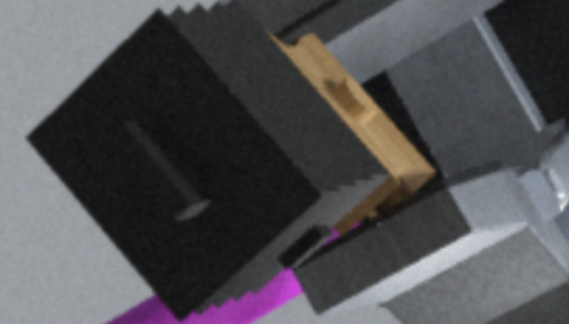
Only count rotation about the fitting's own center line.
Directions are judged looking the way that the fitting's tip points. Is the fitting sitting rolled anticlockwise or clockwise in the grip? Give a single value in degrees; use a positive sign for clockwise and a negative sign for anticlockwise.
12
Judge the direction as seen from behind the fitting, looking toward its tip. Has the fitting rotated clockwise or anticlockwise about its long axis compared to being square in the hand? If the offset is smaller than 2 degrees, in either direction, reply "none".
clockwise
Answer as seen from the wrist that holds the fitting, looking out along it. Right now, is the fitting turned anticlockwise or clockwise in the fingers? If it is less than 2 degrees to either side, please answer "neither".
clockwise
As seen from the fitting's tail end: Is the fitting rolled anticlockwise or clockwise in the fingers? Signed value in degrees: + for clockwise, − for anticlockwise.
12
